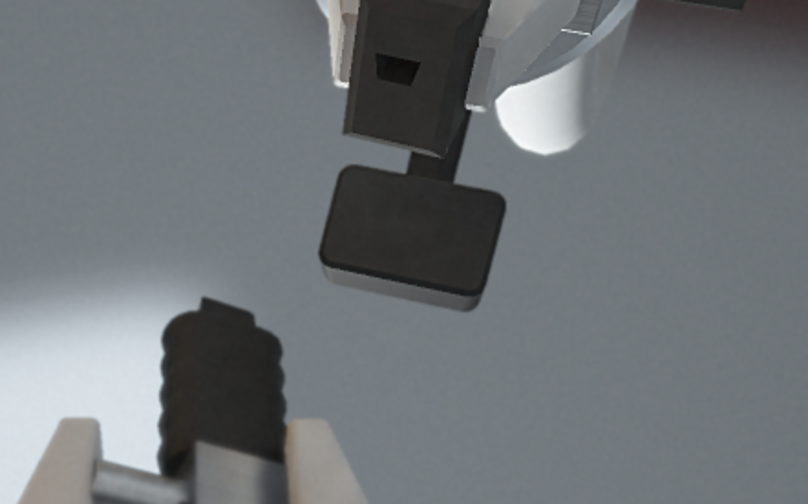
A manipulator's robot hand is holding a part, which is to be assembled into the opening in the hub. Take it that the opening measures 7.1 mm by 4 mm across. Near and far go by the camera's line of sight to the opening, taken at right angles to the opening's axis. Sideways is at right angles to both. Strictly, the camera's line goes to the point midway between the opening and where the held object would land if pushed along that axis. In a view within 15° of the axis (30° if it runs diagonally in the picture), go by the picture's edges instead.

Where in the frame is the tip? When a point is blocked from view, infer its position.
(221, 313)
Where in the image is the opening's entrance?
(396, 70)
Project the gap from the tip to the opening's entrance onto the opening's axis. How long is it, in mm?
64.6 mm
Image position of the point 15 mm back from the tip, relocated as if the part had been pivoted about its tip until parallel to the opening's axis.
(167, 399)
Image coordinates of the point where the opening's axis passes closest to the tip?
(241, 330)
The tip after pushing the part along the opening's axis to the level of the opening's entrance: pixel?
(382, 56)
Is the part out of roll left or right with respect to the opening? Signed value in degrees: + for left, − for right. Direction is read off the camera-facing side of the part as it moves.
-22
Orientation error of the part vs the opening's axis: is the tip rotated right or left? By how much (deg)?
21 degrees left
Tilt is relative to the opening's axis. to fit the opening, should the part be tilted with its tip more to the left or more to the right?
right
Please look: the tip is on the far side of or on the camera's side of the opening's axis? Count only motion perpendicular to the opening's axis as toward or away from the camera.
Camera's side
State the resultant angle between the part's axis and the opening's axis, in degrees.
23
